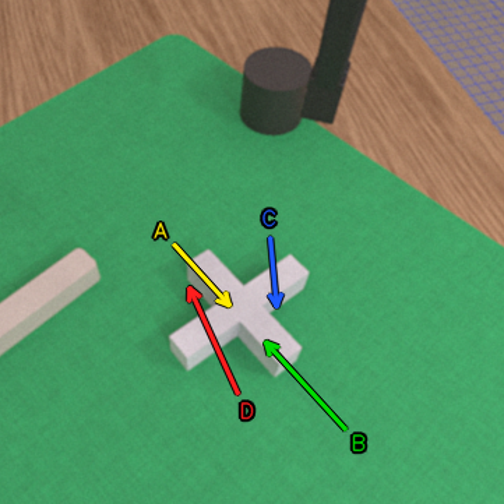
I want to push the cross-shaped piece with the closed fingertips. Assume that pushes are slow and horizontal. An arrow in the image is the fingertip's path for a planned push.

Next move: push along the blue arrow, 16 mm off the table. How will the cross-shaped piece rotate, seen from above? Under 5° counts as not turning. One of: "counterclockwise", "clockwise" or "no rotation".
clockwise
